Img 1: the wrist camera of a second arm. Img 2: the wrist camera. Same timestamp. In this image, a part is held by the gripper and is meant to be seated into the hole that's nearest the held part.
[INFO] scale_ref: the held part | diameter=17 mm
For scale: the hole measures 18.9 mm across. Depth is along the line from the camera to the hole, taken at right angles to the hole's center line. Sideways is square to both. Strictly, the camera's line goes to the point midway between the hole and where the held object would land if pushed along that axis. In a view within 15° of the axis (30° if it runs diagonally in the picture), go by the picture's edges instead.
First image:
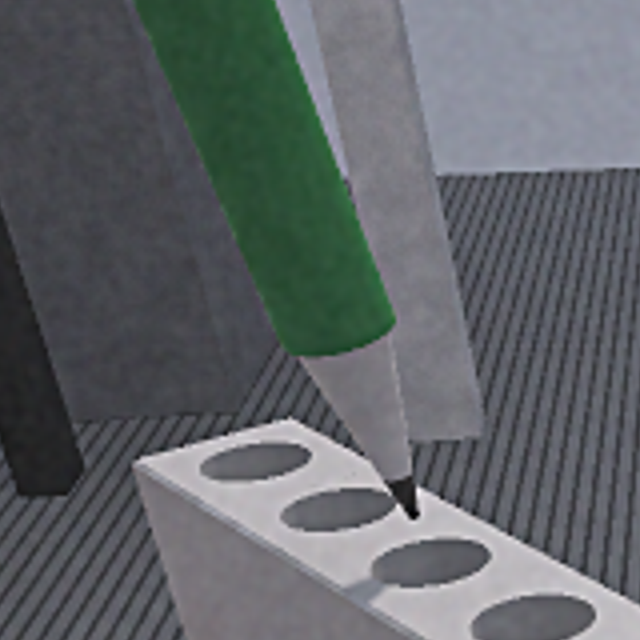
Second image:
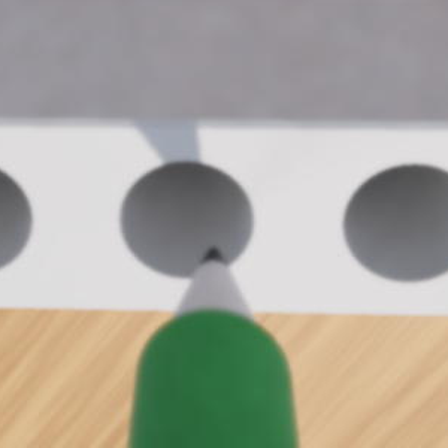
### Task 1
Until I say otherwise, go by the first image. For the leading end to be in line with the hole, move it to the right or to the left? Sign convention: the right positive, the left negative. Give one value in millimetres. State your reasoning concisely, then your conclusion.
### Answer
Leading end at [414, 516], hole at [431, 562]
Gap along the axis ≈ 6.9 mm
Pushed straight in, it lands at [423, 554]
Its miss has a component of 6.0 px to the left
Scale that way ≈ 6.49 px/mm
Offset = 6.0 / 6.49 = 0.9 mm
=> 0.9

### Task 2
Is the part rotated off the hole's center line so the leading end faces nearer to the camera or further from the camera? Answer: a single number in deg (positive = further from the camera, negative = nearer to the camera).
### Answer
6
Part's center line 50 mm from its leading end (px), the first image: [297, 229]
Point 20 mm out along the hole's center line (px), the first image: [404, 448]
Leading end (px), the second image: [213, 253]
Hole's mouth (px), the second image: [186, 221]
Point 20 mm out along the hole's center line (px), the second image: [190, 309]
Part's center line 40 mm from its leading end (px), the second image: [213, 413]
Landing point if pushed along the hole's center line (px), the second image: [211, 224]

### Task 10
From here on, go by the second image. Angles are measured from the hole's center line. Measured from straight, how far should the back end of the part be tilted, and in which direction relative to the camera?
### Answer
10°, away from the camera

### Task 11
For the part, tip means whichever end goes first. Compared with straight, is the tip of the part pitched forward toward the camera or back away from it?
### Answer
The tip is pitched back away from the camera.
